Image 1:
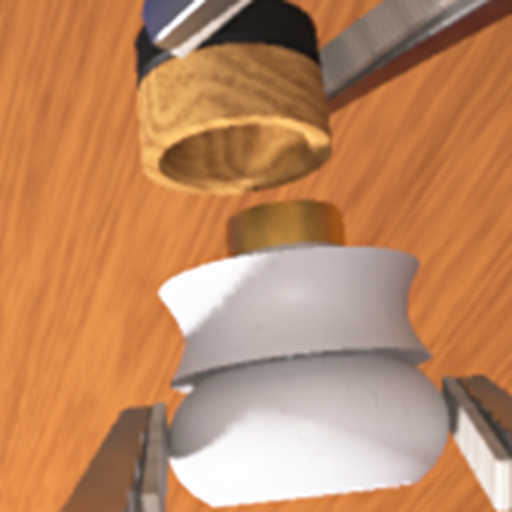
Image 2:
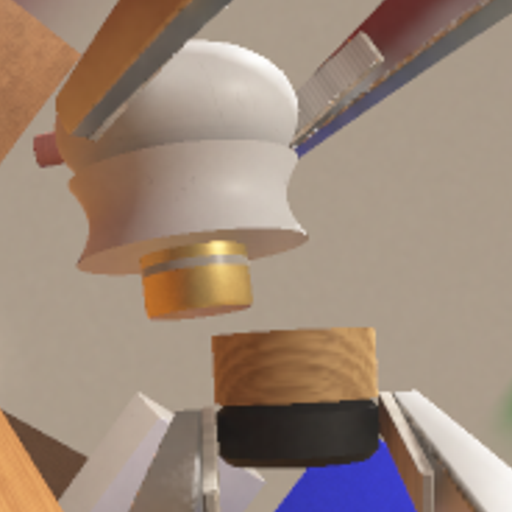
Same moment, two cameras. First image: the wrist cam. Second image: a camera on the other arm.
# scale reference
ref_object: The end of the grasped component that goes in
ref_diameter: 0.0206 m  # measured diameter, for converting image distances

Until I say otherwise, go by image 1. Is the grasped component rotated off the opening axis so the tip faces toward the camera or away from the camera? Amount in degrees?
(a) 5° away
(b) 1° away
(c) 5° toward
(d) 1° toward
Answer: c
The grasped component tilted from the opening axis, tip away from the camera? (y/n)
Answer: No
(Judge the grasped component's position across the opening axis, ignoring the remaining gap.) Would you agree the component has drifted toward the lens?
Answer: No
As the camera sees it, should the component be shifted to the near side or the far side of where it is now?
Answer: the near side
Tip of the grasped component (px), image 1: [283, 216]
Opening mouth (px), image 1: [237, 158]
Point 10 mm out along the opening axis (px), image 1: [243, 216]
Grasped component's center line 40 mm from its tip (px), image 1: [309, 445]
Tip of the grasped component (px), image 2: [200, 312]
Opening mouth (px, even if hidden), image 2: [293, 332]
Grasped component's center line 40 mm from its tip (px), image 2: [175, 112]
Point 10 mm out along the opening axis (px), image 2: [290, 278]
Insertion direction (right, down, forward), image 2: [0.05, 0.99, 0.10]
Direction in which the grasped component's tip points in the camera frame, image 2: [0.13, 0.99, 0.07]
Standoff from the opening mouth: 5 mm
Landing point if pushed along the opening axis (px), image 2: [201, 337]
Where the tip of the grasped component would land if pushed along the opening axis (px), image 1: [280, 192]
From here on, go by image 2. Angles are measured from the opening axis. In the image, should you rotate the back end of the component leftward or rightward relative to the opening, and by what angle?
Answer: Rightward, 4°
